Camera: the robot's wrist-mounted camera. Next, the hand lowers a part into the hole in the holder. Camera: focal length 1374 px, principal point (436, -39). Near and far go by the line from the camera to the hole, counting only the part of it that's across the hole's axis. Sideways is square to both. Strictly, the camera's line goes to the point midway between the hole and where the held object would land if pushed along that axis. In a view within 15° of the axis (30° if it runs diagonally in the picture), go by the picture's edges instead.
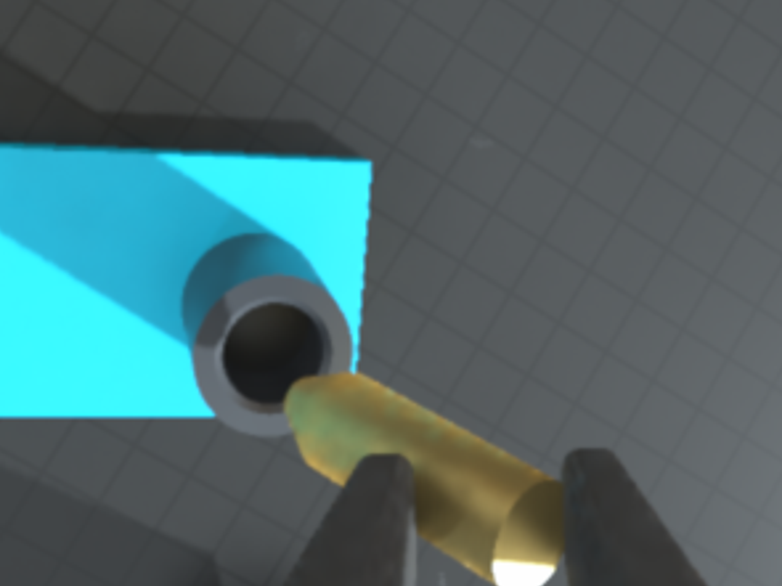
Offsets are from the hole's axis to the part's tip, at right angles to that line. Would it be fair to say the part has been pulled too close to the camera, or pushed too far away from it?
pushed

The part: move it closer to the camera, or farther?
Closer

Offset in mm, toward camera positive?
-5 mm

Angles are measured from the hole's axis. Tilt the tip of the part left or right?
Right

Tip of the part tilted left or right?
Left

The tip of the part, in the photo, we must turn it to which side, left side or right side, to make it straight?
right

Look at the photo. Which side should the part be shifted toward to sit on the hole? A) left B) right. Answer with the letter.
A

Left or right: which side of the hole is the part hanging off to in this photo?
right

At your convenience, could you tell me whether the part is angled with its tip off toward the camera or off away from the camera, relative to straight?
Toward

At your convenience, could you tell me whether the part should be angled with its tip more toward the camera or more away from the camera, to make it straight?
Away

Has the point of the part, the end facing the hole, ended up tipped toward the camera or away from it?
Toward the camera
